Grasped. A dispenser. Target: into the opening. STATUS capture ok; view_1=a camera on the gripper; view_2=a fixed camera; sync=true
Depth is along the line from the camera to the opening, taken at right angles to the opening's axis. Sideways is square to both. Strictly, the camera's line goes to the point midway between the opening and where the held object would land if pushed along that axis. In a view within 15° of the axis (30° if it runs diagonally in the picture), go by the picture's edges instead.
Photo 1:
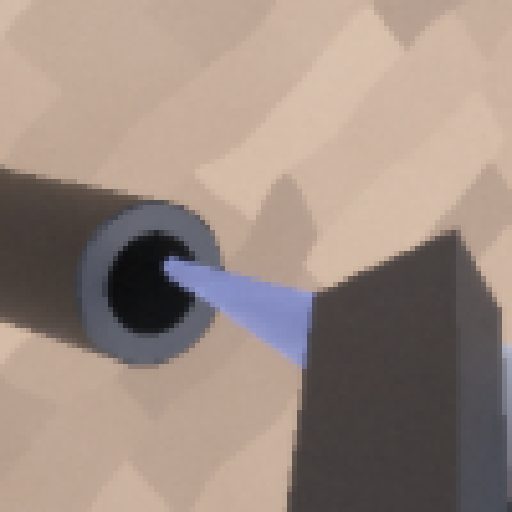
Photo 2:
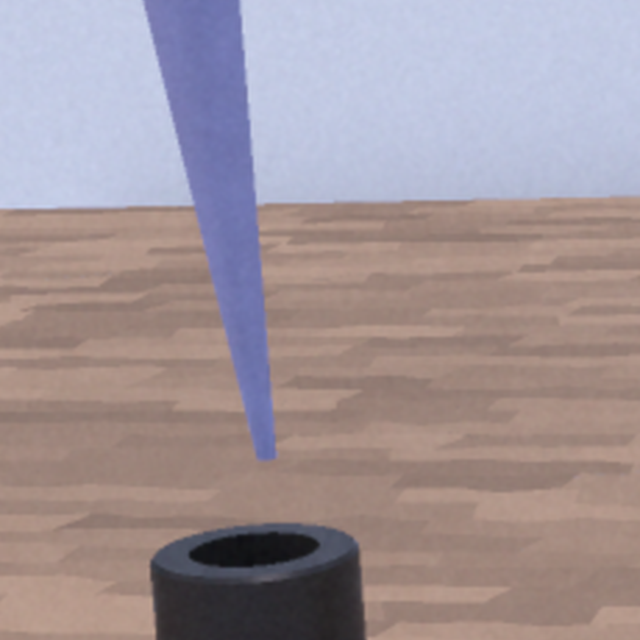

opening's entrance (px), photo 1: (152, 283)
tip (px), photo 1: (170, 266)
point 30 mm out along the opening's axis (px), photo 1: (300, 322)
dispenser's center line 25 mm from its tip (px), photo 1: (291, 320)
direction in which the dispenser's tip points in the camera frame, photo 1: [-0.54, 0.00, 0.84]
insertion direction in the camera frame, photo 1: [-0.56, 0.08, 0.82]
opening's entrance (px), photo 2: (254, 549)
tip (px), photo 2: (266, 458)
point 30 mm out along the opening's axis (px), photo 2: (221, 162)
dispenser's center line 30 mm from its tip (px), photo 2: (204, 74)
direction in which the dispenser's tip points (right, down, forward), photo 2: [0.15, 0.96, 0.24]
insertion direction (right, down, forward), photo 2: [0.07, 0.97, 0.22]
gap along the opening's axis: 7 mm
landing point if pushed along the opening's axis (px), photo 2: (273, 540)
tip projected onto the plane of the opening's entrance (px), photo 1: (141, 259)

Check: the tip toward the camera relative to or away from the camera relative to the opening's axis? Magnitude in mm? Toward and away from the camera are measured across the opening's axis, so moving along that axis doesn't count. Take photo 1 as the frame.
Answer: toward, 2 mm

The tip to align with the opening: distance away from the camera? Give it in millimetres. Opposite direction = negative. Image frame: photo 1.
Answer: 2

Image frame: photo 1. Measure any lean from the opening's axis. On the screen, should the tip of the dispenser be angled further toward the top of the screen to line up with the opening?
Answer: No

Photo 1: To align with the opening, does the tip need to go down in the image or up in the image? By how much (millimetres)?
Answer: down, 2 mm

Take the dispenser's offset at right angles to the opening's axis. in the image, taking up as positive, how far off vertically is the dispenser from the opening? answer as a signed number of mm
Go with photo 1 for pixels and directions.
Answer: +2 mm

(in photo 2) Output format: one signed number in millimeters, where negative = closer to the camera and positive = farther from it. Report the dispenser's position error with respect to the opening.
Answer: 2

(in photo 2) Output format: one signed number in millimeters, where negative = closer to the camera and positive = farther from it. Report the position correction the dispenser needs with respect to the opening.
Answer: -2
